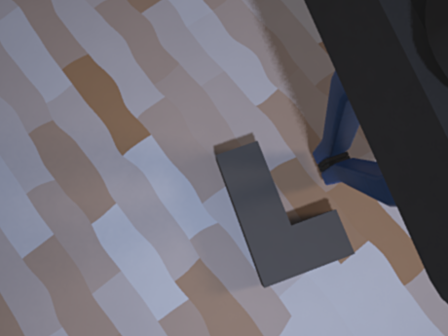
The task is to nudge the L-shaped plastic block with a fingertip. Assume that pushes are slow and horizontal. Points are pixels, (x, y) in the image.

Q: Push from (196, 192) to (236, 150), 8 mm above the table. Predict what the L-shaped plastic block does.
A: It slides, and turns clockwise by about 20° (seen from above).
